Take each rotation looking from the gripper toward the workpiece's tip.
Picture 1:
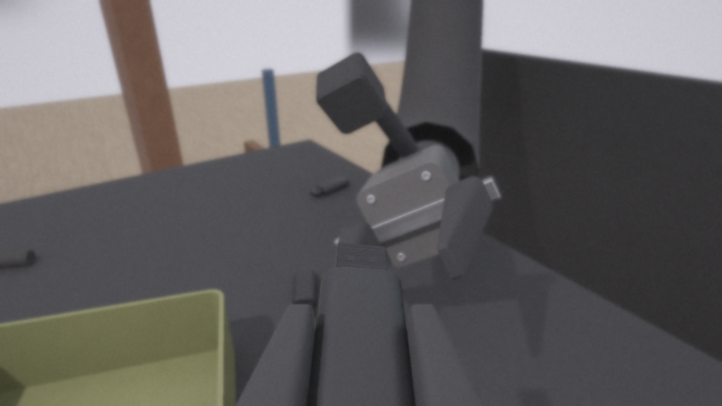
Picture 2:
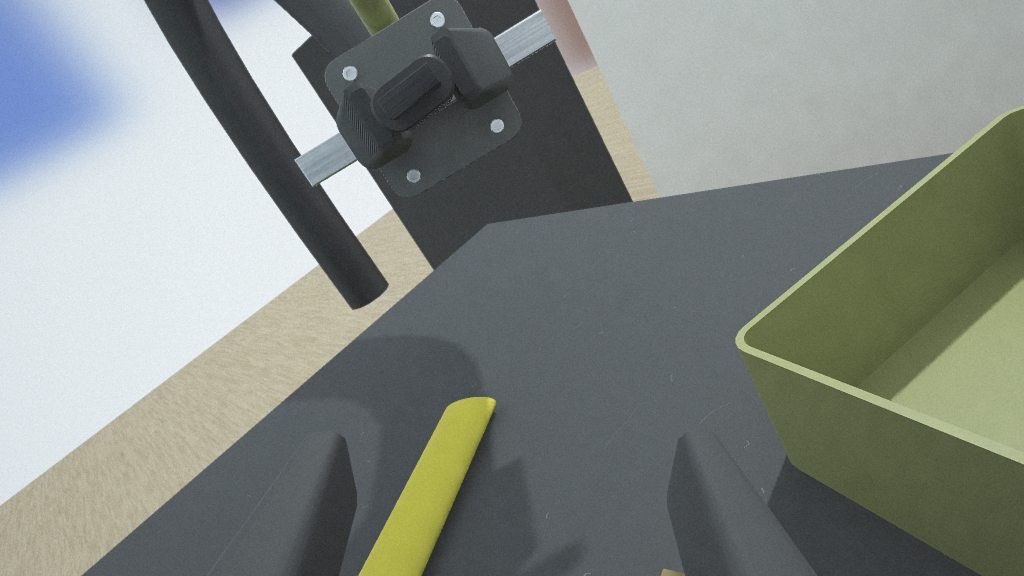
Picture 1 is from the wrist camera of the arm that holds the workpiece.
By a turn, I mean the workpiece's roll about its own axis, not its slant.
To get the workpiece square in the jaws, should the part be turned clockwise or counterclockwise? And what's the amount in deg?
5.7° counterclockwise
